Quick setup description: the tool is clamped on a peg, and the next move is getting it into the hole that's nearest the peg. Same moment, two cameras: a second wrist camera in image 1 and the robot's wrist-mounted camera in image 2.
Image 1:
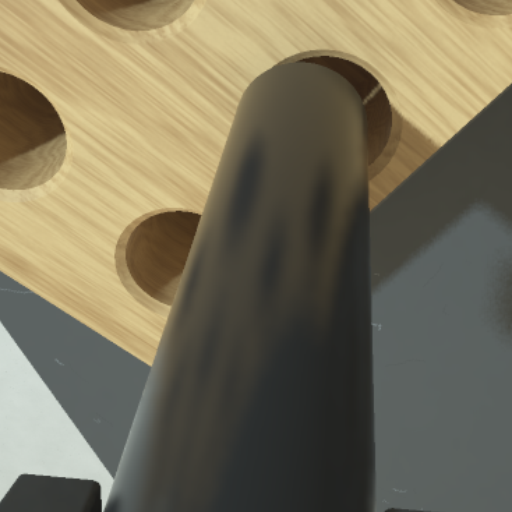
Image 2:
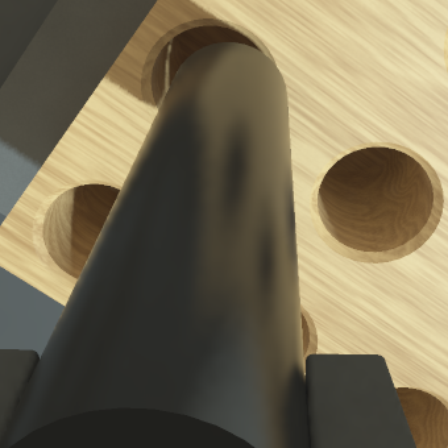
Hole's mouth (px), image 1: (324, 125)
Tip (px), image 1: (301, 125)
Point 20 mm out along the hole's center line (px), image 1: (319, 171)
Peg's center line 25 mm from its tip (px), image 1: (292, 186)
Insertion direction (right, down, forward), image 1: [0.04, -0.54, 0.84]
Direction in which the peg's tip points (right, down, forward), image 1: [0.04, -0.54, 0.84]
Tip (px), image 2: (228, 99)
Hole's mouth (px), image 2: (210, 87)
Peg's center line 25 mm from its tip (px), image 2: (221, 138)
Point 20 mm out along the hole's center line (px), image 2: (202, 115)
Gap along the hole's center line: 4 mm
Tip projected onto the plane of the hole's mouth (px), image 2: (230, 93)
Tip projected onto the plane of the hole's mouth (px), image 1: (302, 116)

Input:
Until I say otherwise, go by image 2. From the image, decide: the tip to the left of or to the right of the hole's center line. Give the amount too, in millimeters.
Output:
5 mm right
